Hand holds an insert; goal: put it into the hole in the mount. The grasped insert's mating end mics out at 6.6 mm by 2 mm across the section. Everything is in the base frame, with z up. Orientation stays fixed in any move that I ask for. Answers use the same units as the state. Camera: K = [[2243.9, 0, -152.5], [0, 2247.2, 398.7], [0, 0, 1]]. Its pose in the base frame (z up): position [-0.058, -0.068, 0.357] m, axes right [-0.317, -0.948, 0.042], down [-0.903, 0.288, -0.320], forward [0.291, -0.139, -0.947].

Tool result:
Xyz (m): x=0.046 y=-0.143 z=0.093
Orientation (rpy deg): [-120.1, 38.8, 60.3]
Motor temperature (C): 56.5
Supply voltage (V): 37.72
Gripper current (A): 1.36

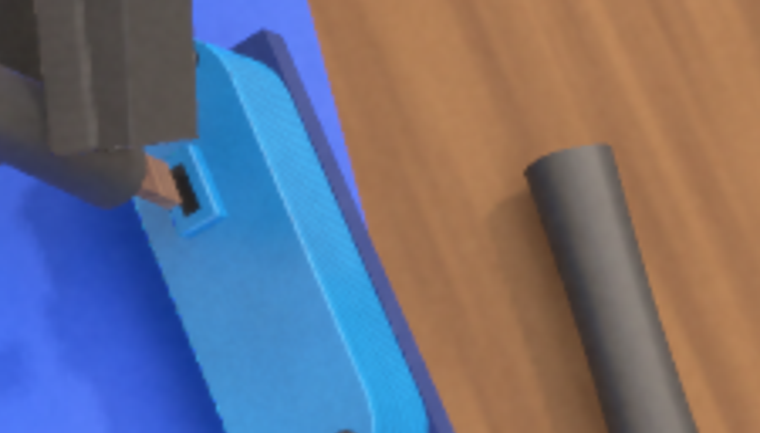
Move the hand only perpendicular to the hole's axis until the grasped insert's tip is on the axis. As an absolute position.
x=0.046 y=-0.143 z=0.093
